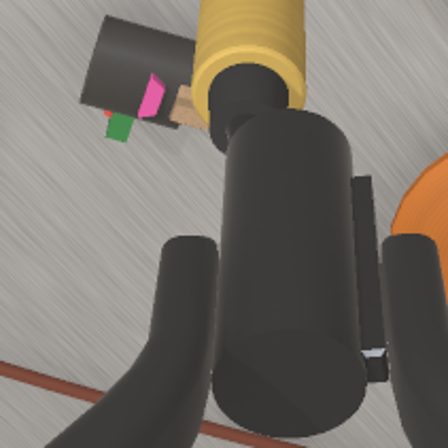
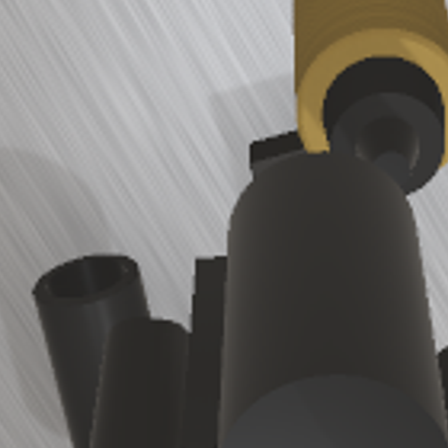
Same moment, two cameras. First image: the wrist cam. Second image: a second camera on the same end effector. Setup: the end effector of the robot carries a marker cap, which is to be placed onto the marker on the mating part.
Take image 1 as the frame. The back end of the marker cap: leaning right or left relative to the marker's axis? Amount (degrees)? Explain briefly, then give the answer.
Leading end at (289, 158)
30 mm back along its center line: (289, 330)
If it were straight, that would be at (289, 330)
The difference has a component of 0.0 px left
At about 9.35 px/mm, that's 0.0 / 9.35 = 0.0 mm
Its back end leans asin(0.0 / 30) = 0° that way
Answer: 0°
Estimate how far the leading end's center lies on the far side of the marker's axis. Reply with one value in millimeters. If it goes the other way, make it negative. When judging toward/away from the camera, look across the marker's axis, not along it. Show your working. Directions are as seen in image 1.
Image 1: leading end at (289, 158), marker at (246, 155)
Image 2: leading end at (322, 237), marker at (391, 170)
Let g be the gap along the axis, d the offset away from image 1's camera, and s the offset to the right in image 1
s ≈ 5.5 mm
In image 1 it looks 0.2 mm out along the axis: 0.61 g + 0.79 d - 0.02 s = 0.2
In image 2 it looks 4.8 mm out along the axis: 0.4 g - 0.88 d - 0.25 s = 4.8
Solving: g = 6.0 mm, d = -4.3 mm
Answer: -4.3
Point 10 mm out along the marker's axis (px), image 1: (243, 204)
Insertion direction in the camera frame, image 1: [0.00, -0.54, 0.84]
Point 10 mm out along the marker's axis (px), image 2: (397, 219)
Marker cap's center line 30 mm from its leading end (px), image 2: (332, 420)
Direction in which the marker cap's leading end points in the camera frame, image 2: [-0.01, -0.34, 0.94]
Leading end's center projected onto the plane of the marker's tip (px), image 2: (320, 207)
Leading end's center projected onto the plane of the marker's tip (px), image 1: (289, 129)
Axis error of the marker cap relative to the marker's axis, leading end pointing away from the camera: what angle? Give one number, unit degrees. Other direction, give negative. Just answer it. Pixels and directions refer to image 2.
0
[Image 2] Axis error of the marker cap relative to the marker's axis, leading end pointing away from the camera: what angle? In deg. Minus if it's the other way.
0
